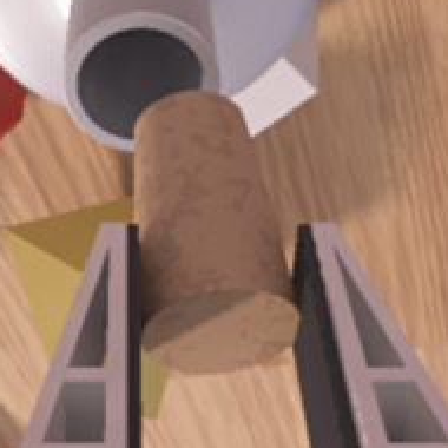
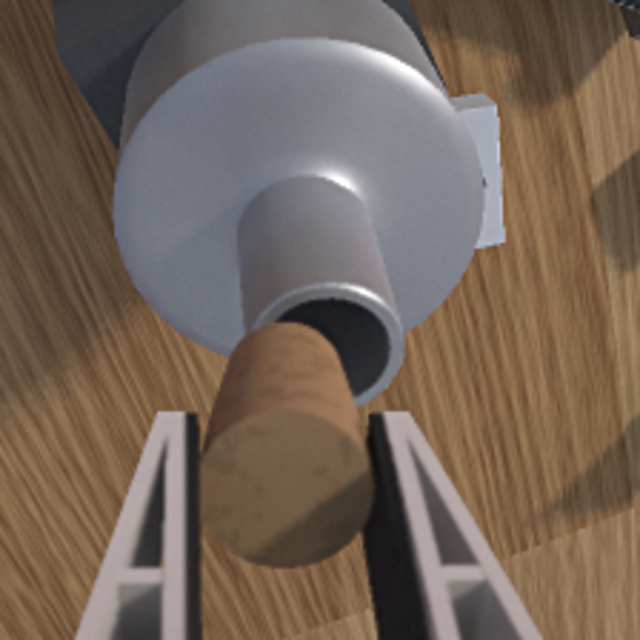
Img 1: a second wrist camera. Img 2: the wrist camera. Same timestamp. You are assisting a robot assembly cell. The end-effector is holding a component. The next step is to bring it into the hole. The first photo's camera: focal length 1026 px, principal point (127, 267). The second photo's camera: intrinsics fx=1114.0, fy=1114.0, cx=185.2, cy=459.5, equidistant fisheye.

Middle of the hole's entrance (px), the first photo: (140, 86)
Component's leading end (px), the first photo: (189, 131)
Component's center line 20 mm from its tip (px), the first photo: (207, 242)
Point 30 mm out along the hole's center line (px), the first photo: (143, 208)
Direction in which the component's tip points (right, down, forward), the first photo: [-0.08, -0.81, 0.58]
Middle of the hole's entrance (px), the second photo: (326, 353)
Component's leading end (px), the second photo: (284, 376)
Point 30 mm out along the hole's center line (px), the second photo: (349, 490)
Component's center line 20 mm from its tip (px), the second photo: (284, 437)
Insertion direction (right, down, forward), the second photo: [0.00, -0.65, 0.76]
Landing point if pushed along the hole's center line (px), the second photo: (279, 340)
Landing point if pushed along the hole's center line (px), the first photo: (187, 98)

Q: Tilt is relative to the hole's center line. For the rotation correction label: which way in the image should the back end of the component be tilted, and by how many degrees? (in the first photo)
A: Left, 4°

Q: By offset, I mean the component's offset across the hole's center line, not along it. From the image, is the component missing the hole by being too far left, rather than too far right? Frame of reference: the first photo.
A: No

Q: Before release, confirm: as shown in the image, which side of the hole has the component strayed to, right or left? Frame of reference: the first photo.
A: Right

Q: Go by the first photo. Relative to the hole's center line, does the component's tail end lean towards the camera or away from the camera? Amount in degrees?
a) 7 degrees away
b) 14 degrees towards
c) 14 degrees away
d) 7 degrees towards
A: c

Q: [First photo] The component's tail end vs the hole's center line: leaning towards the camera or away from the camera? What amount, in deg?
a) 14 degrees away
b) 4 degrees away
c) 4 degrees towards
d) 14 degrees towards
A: a

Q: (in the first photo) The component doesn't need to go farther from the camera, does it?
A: No, it doesn't.

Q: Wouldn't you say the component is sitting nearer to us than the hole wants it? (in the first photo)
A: No

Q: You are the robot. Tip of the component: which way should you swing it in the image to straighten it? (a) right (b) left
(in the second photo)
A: b

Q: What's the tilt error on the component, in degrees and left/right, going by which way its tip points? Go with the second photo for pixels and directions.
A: 2° right

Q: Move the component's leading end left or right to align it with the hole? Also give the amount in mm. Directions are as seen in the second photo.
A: 6 mm right

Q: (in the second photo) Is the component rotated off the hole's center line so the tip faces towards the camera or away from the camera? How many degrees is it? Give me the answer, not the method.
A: 15 degrees away
